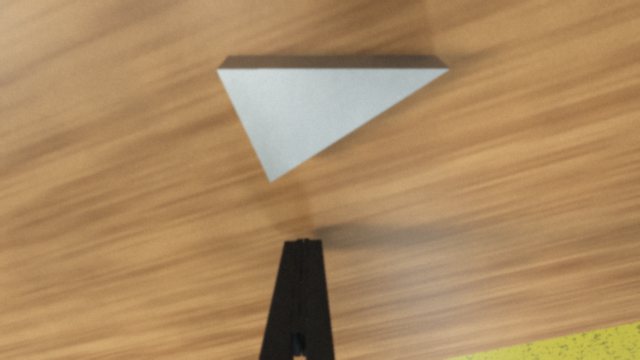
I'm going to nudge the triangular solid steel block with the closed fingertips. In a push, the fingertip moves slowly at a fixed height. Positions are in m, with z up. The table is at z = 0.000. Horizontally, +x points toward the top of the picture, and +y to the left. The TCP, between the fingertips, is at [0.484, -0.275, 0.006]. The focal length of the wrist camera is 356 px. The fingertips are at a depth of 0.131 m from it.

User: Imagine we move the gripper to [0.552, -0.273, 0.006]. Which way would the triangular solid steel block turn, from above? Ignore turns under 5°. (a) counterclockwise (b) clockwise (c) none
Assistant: b

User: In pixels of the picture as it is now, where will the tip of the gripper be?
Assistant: [288, 59]

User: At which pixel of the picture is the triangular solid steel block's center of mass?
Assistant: [310, 102]

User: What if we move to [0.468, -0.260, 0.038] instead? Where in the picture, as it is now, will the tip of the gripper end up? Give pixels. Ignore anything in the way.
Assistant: [254, 356]

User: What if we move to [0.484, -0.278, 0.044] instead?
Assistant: [308, 346]

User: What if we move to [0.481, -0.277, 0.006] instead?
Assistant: [308, 255]
